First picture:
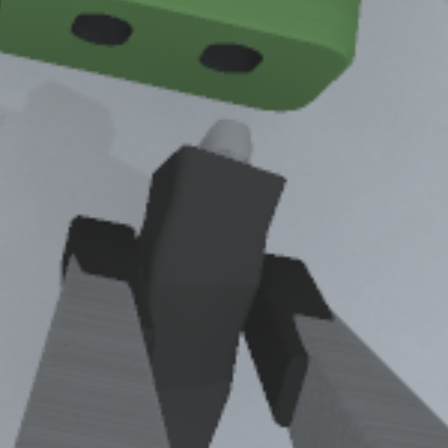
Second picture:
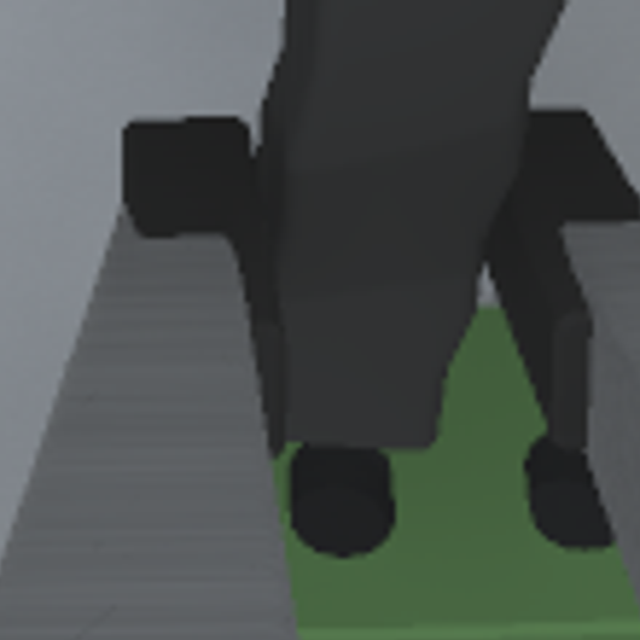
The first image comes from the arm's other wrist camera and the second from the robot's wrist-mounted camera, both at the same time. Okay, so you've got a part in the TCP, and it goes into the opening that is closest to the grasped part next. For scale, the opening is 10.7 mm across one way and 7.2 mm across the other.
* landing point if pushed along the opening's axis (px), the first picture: [239, 67]
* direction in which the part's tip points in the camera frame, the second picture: [-0.09, 0.77, 0.64]
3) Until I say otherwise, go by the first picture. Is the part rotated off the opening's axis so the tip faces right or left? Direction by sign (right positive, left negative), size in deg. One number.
6
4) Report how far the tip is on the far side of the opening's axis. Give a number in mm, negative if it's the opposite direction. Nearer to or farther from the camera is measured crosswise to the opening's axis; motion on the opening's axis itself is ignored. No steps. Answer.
2.4
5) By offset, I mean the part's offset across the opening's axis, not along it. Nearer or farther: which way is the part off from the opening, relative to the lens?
Farther
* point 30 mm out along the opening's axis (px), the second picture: [364, 200]
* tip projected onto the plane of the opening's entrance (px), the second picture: [314, 468]
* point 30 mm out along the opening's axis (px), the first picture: [191, 297]
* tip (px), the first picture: [230, 128]
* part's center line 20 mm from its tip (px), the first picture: [188, 282]
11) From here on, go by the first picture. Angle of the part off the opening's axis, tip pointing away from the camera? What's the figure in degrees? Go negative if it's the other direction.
2
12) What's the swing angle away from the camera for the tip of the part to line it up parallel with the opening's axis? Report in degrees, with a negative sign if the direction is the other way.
-2
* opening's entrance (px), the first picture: [230, 58]
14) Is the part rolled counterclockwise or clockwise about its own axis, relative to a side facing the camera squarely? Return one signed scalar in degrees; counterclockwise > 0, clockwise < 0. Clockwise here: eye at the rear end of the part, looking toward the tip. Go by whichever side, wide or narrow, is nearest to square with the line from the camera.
-12
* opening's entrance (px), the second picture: [341, 493]
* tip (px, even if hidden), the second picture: [319, 397]
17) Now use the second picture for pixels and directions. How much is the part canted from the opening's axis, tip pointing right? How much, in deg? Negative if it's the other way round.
-6
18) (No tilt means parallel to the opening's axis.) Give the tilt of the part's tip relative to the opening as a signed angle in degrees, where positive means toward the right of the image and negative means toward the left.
-6°
